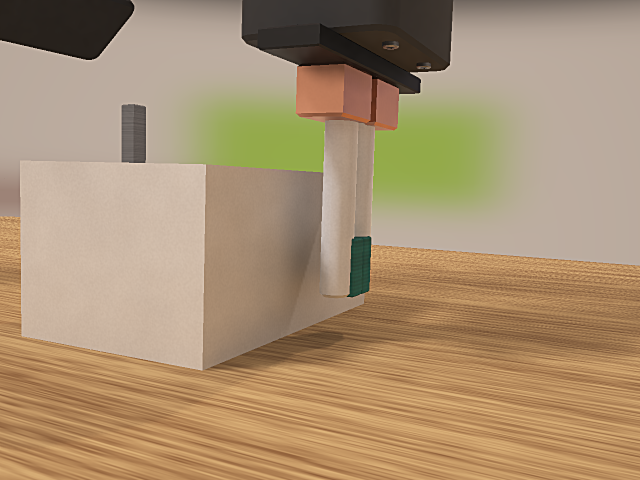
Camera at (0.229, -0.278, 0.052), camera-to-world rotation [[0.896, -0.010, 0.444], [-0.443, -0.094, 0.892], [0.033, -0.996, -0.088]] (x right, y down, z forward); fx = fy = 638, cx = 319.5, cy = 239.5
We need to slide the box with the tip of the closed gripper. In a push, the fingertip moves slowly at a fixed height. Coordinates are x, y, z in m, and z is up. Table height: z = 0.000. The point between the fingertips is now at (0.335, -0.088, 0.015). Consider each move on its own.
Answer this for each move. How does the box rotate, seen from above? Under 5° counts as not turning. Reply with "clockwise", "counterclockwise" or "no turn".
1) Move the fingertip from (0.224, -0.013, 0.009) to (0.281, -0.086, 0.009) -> counterclockwise
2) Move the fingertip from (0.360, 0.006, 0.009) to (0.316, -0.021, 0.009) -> counterclockwise
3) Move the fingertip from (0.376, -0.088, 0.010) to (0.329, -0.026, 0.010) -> counterclockwise
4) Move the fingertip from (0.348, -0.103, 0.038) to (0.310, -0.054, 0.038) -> no turn
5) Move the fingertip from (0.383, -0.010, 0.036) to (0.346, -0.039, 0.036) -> clockwise
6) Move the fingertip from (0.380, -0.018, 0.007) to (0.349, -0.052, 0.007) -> clockwise
